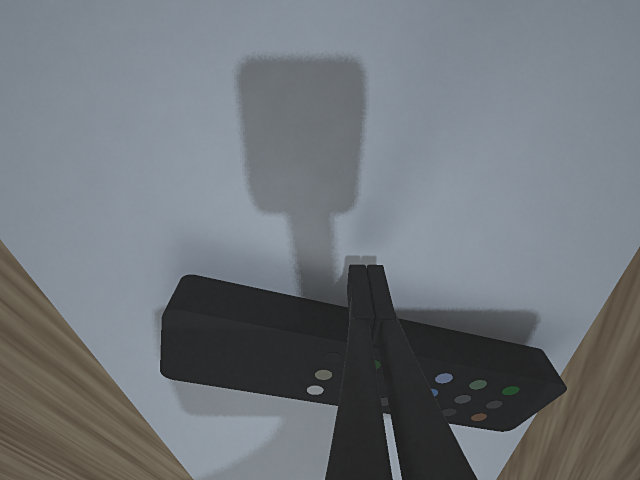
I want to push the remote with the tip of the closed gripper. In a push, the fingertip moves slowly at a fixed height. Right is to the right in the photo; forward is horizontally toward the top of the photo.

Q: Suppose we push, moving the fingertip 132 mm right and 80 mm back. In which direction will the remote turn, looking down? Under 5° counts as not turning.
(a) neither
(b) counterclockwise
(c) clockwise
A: a
